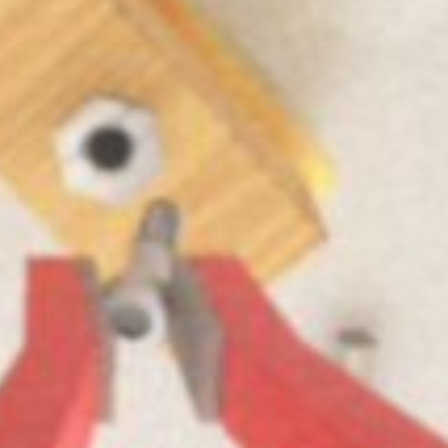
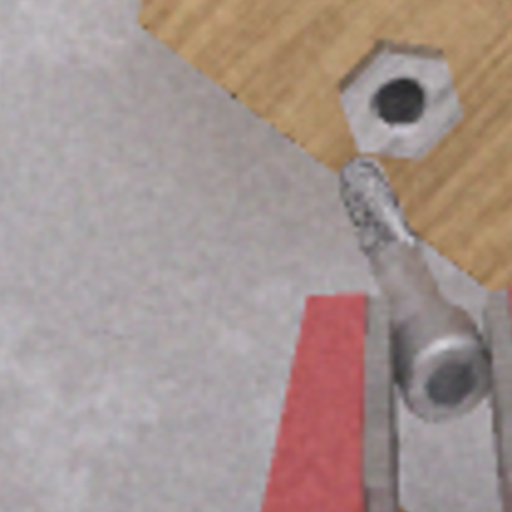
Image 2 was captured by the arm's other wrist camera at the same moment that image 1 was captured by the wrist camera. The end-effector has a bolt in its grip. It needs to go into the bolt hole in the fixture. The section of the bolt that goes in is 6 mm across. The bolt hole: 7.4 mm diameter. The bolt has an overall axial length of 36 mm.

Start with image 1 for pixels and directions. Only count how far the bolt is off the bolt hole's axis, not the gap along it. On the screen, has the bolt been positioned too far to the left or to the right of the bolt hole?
It has been positioned too far to the right.
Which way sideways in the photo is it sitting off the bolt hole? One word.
right
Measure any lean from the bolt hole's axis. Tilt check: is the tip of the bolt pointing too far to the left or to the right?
right
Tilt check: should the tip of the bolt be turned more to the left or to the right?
left
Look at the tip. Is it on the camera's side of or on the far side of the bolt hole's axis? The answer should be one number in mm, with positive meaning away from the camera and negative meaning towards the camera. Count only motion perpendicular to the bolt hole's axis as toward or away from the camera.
3.4
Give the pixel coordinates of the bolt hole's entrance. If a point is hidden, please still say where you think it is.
(109, 151)
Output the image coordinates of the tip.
(163, 215)
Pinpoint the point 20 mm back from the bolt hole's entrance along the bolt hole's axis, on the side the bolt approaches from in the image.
(108, 195)
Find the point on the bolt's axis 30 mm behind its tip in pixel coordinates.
(137, 302)
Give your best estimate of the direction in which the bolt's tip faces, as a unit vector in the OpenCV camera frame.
[0.23, -0.28, 0.93]
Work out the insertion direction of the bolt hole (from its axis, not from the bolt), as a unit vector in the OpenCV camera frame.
[0.09, -0.28, 0.95]
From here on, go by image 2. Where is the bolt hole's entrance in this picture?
(401, 106)
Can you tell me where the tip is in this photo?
(359, 176)
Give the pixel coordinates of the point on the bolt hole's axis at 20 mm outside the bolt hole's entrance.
(424, 189)
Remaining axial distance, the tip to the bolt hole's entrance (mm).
19.8 mm
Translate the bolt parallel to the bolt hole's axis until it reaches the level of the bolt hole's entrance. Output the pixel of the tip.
(344, 95)
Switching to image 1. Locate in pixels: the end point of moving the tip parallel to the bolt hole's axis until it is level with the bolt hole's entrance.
(159, 170)
